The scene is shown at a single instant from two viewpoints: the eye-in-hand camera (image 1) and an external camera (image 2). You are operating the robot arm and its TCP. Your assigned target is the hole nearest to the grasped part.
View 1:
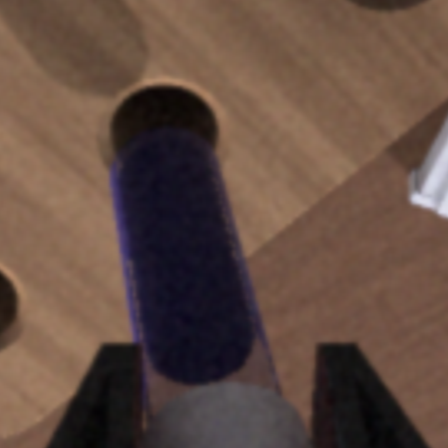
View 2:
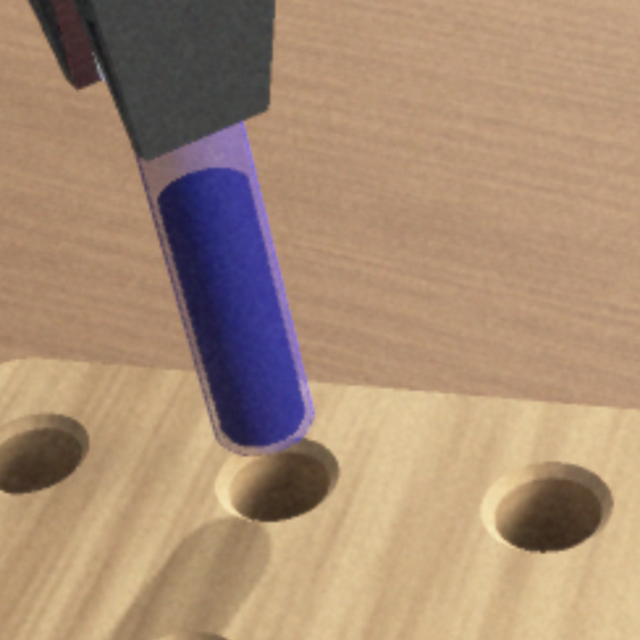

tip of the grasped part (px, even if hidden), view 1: [164, 173]
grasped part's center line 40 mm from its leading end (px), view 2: [197, 170]

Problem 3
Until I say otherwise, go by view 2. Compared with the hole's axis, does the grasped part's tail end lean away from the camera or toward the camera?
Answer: away

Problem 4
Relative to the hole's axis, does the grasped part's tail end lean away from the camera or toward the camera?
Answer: away
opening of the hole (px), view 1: [164, 138]
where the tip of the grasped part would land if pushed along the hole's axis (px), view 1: [164, 138]
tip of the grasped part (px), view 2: [265, 428]
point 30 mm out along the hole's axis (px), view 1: [164, 260]
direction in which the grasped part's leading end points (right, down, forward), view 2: [0.20, 0.77, 0.60]
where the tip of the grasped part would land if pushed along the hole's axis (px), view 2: [276, 478]
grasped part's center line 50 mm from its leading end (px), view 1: [215, 416]

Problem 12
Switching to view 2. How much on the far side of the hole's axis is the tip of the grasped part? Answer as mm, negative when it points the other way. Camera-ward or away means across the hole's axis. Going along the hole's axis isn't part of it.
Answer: 0.0
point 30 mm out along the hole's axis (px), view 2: [238, 308]
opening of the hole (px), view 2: [277, 478]

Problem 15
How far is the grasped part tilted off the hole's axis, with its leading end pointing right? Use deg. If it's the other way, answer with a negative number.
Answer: 2

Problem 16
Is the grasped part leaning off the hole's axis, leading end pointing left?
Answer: no

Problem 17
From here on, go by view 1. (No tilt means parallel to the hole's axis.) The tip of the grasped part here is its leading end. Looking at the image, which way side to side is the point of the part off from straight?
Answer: Left

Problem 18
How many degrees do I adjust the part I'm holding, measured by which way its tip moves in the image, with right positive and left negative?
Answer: 6°
